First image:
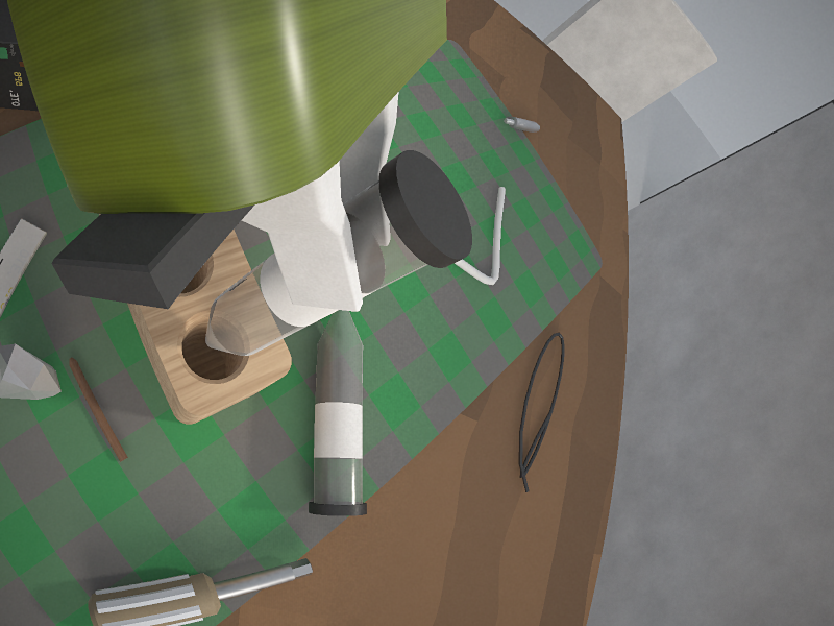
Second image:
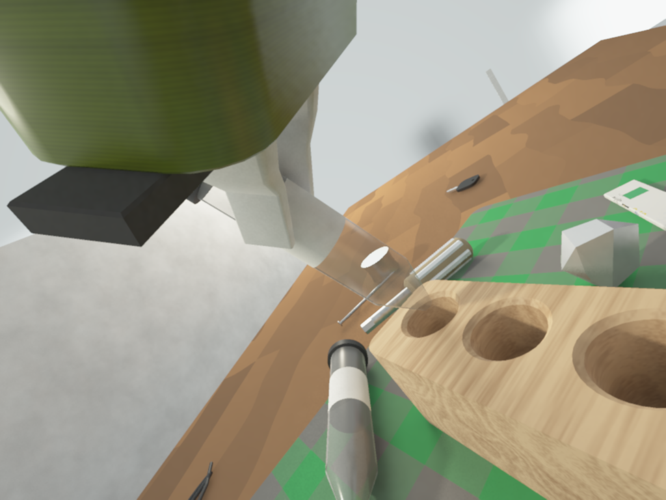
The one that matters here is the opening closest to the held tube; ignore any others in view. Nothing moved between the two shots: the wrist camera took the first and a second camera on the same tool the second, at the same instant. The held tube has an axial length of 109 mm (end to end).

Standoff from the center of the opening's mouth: 4.9 mm
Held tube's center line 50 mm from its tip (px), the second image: x=335, y=246
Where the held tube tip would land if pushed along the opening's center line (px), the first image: x=210, y=343
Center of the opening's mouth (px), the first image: x=214, y=346
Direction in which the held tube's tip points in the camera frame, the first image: [-0.77, 0.33, 0.54]
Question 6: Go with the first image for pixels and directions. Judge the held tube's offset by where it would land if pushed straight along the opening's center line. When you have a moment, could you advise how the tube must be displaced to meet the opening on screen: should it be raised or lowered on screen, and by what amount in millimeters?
Lowered, 0.9 mm
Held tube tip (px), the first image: x=212, y=340
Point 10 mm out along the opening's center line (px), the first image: x=217, y=340
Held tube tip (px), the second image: x=426, y=304
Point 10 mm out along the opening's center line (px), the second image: x=417, y=296
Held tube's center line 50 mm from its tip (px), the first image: x=285, y=293
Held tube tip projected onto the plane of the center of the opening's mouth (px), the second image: x=432, y=312
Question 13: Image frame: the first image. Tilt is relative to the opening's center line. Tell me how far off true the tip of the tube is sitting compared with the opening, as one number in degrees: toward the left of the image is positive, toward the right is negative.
18°
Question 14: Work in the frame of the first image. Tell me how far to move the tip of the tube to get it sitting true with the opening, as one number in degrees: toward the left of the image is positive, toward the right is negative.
-18°
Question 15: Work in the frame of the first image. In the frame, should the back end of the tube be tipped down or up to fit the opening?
down
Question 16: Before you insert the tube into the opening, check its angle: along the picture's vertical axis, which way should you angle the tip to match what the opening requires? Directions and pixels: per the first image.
Up
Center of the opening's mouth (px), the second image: x=429, y=313
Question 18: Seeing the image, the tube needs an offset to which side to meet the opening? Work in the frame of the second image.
The left
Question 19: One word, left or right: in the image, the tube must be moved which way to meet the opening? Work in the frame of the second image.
left
